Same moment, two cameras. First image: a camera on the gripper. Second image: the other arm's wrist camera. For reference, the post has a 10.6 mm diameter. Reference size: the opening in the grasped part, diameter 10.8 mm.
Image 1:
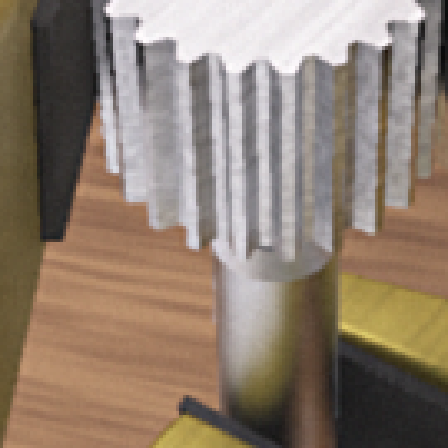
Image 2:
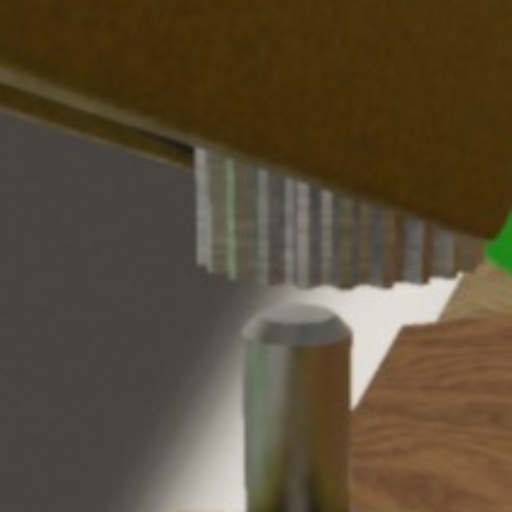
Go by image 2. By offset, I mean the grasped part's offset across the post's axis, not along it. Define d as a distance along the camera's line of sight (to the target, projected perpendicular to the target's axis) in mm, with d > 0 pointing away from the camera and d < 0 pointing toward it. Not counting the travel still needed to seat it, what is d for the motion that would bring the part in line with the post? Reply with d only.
-3.6
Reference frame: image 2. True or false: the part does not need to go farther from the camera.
True
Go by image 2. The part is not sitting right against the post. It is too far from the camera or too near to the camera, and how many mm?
Too far from the camera, by 3.6 mm.
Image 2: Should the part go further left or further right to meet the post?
left
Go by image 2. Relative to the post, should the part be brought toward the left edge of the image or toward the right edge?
It should be brought toward the left edge.
